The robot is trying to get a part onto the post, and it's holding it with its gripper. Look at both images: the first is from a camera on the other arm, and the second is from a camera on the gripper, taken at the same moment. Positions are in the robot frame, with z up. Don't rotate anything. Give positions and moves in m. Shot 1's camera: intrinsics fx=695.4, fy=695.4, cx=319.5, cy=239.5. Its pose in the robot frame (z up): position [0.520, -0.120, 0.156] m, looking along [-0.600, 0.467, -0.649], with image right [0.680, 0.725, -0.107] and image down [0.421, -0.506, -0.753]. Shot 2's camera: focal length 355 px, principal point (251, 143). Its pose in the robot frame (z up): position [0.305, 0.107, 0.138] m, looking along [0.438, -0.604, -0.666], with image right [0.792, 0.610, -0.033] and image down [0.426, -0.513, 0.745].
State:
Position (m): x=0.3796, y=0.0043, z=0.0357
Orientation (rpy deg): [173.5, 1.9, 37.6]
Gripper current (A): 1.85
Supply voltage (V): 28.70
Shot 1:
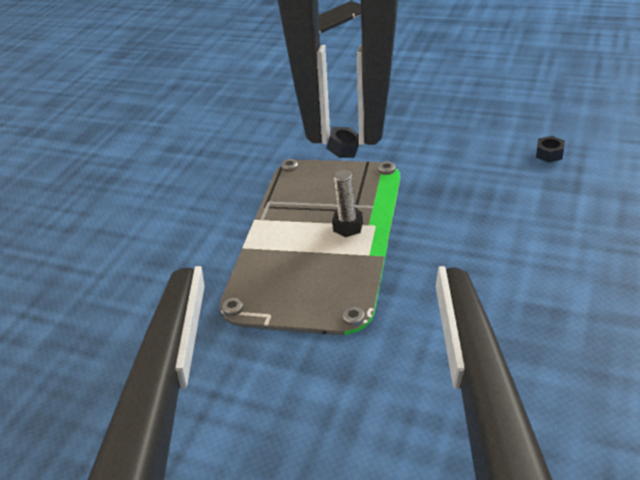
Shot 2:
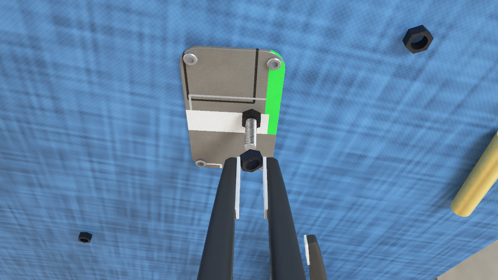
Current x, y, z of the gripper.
x=0.3796, y=0.0043, z=0.0357
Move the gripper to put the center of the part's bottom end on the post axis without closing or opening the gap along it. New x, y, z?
x=0.3815, y=0.0019, z=0.0357
